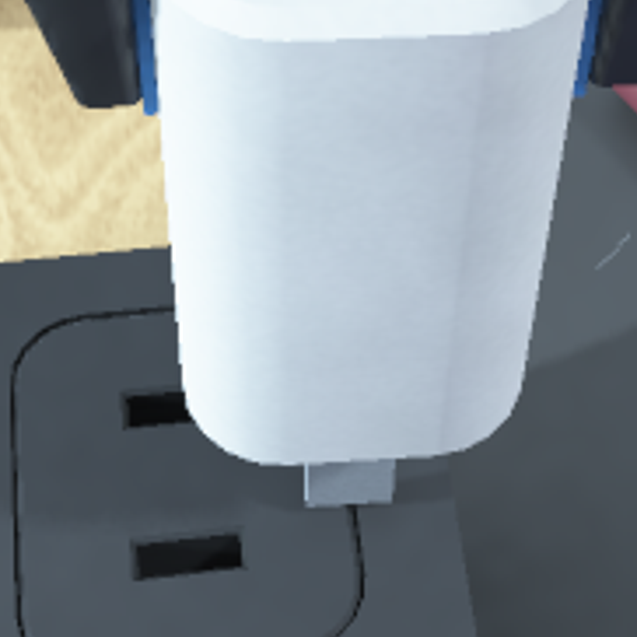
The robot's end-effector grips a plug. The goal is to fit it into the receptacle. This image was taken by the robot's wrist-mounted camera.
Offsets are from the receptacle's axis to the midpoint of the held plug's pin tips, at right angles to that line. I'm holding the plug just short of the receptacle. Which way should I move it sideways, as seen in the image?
Left.
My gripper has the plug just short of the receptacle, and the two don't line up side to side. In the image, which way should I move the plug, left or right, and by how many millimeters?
Left, 12 mm
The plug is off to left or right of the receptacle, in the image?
Right
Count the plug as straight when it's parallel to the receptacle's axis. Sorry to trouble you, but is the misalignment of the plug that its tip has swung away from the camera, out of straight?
Yes
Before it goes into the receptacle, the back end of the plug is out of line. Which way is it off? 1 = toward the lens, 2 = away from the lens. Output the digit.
1
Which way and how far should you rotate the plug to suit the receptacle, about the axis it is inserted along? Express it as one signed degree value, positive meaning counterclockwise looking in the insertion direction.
+2.6°
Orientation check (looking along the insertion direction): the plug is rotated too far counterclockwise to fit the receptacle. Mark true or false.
False
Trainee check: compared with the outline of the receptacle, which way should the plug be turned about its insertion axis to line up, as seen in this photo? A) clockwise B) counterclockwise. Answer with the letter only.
B
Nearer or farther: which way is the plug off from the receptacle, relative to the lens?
Farther
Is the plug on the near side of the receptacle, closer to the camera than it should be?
No
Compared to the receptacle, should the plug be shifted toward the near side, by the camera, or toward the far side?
Toward the near side, 3 mm.
